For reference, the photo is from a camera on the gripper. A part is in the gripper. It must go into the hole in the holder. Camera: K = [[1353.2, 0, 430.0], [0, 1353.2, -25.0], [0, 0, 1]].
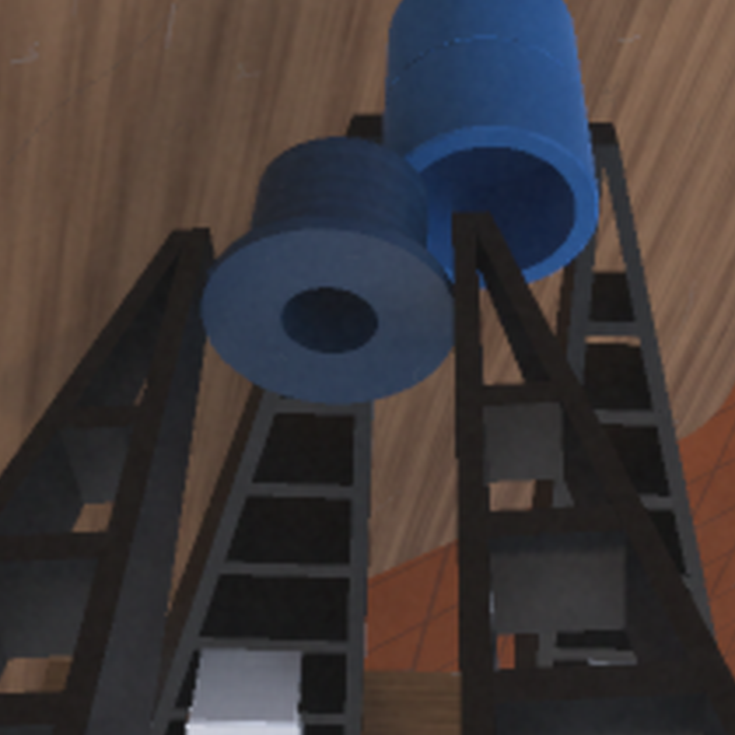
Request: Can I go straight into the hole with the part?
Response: No. Shift the part 0.0172 m right and 0.0031 m farther from the camera. Then guide it straight in.
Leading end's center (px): [342, 202]
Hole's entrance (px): [489, 213]
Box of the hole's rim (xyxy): [402, 146, 576, 275]
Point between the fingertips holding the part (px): [332, 238]
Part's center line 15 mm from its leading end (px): [331, 300]
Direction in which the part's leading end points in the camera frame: [0.03, -0.57, 0.82]
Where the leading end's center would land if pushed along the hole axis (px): [343, 191]
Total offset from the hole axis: 0.0175 m
